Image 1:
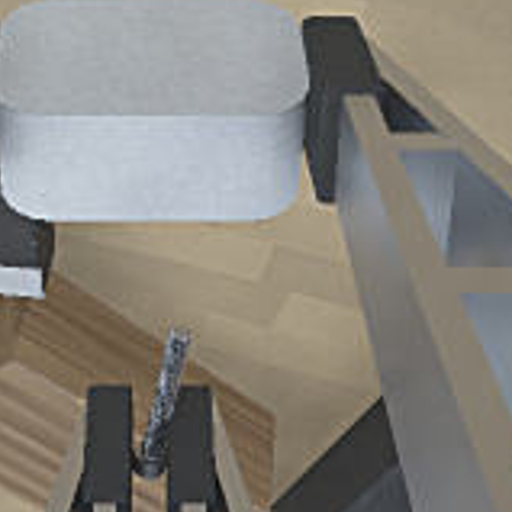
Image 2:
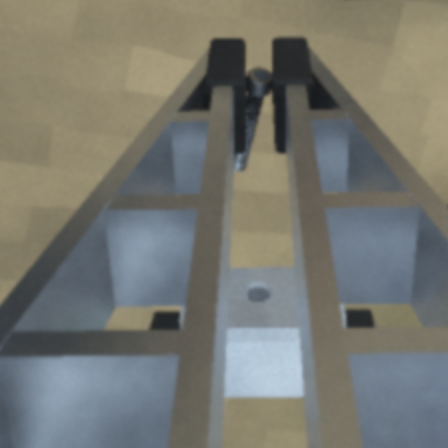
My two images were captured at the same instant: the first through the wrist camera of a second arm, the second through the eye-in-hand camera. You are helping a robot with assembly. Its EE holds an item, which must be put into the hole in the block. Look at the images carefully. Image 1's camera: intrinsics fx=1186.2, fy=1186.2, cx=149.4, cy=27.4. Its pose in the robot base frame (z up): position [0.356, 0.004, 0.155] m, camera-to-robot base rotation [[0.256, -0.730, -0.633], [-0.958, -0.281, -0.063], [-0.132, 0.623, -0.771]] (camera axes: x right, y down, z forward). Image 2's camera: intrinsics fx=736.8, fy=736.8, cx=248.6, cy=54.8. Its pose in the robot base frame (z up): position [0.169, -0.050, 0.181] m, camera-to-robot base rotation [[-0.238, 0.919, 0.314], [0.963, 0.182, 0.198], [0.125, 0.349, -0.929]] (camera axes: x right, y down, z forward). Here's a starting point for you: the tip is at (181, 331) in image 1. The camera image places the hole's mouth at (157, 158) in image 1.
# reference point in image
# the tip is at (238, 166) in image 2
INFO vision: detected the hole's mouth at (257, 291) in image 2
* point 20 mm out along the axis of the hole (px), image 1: (156, 279)
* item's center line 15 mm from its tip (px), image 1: (158, 424)
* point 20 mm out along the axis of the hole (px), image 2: (256, 209)
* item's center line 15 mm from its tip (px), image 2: (252, 107)
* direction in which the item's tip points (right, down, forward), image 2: [-0.18, 0.77, 0.62]
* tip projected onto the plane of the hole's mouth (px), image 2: (242, 291)
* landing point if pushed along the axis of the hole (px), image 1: (185, 158)
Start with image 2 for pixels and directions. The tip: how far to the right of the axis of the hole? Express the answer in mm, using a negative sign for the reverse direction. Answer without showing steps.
-3.2
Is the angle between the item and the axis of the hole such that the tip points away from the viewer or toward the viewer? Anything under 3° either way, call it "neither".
away
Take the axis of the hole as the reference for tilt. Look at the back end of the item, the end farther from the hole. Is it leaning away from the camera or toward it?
Toward it
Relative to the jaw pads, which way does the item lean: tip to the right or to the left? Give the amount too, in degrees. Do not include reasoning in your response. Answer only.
11.3° left
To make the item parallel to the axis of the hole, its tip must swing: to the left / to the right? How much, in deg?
10.9° right
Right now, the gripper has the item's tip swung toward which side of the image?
Left
